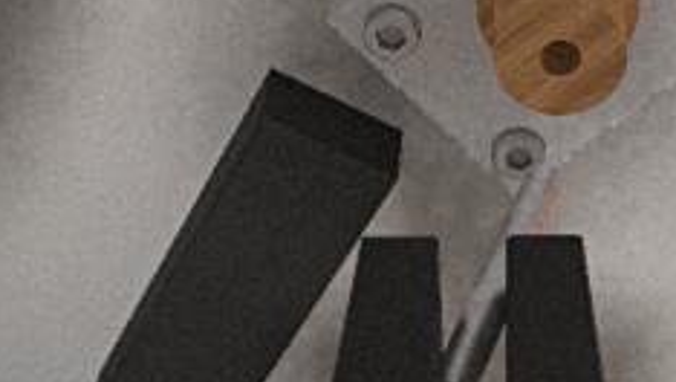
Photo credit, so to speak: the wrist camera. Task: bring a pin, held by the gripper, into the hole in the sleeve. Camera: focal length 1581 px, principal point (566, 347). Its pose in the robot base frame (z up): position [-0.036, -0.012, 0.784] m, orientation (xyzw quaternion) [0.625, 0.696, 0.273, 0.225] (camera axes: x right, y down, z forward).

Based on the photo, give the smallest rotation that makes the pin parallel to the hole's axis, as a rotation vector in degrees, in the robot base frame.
[-17, -7, 0]
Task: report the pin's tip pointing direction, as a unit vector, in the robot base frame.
[-0.11, 0.28, -0.95]
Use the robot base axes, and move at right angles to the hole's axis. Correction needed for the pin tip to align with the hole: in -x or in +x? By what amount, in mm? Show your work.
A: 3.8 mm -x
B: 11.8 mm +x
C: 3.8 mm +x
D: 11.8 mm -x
Move right ≈ 2.2 mm, along [-0.14, 0.99, 0.00]
Move away from the camera ≈ -3.5 mm, along [0.99, 0.14, 0.00]
x: 2.2 × -0.14 + -3.5 × 0.99 = -3.8 mm
=> A
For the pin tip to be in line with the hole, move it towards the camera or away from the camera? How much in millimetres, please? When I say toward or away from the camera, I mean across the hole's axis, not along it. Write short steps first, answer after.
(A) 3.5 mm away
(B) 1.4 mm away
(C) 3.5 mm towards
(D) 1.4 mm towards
Tip at (544, 182), hole at (560, 58)
Gap along the axis ≈ 18.0 mm
Pushed straight in, it lands at (541, 87)
Its miss has a component of 27.9 px away from the camera
Scale that way ≈ 7.92 px/mm
Offset = 27.9 / 7.92 = 3.5 mm
=> C
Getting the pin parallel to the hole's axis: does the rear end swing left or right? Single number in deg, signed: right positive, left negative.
17
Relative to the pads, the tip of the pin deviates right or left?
right
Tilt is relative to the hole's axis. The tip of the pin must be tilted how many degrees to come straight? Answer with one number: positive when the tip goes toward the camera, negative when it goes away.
-4°
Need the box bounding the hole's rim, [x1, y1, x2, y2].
[540, 40, 580, 76]
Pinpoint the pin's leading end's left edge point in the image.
(524, 179)
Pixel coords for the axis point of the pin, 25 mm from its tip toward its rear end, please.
(467, 354)
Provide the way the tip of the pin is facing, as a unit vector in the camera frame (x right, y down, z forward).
[0.27, -0.69, 0.67]
